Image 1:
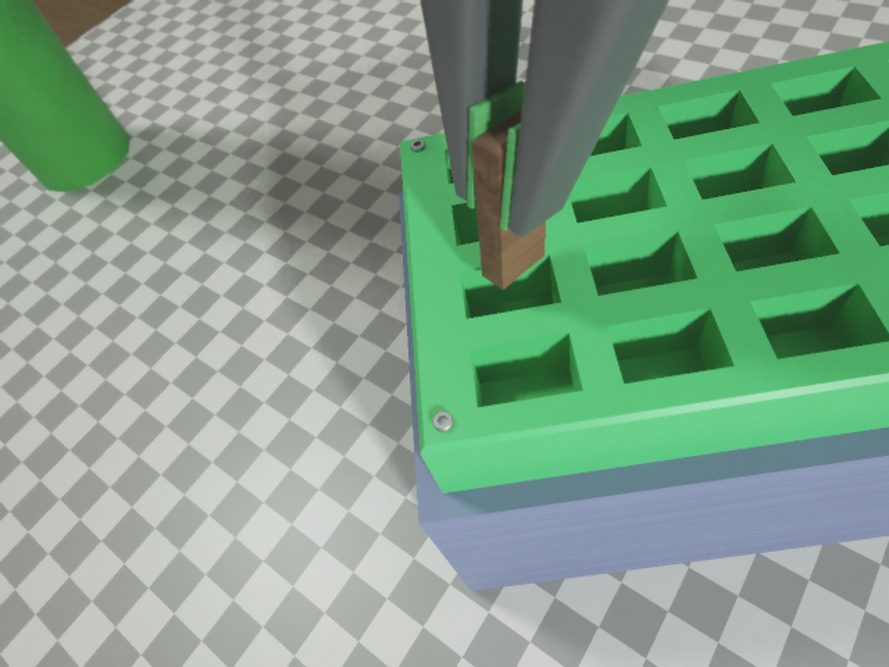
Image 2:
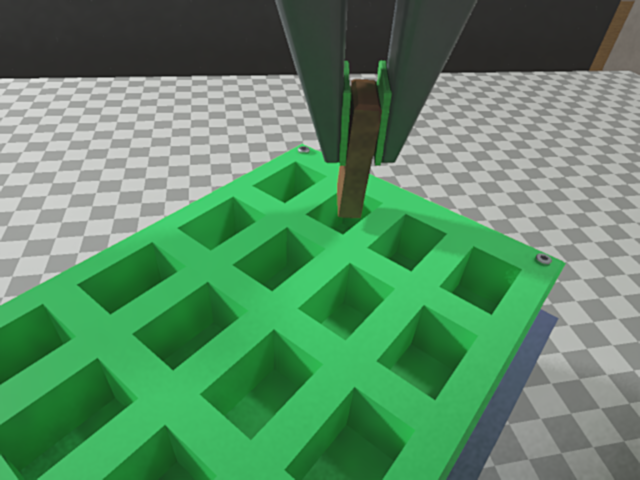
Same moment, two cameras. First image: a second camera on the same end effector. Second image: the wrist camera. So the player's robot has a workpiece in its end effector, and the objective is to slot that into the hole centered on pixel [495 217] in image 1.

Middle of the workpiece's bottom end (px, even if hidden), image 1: (513, 268)
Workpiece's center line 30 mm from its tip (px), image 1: (511, 158)
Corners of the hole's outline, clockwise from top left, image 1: (451, 205), (533, 189), (543, 229), (456, 245)
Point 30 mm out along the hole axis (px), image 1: (480, 118)
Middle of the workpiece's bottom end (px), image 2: (348, 203)
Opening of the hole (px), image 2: (408, 240)
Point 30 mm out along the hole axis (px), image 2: (432, 147)
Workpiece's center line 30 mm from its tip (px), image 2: (362, 116)
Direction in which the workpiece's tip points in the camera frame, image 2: [-0.07, 0.67, 0.74]
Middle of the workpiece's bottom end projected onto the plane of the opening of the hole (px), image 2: (346, 213)
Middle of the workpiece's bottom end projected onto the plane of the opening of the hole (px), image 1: (514, 278)
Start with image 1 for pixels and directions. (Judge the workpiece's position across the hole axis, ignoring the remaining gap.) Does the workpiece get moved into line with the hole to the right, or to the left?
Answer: left
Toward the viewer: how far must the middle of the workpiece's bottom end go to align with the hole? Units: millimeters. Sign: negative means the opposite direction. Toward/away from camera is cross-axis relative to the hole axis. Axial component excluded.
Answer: -20.8
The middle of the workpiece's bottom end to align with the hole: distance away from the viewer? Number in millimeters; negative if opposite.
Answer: 20.8
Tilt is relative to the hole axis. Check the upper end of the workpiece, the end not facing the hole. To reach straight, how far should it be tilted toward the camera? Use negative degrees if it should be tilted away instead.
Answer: 5°
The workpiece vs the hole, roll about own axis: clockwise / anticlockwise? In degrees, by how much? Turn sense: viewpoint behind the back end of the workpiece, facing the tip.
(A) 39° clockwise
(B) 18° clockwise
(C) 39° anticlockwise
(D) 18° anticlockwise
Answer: C
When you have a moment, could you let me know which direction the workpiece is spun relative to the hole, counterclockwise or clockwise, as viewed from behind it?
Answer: Counterclockwise
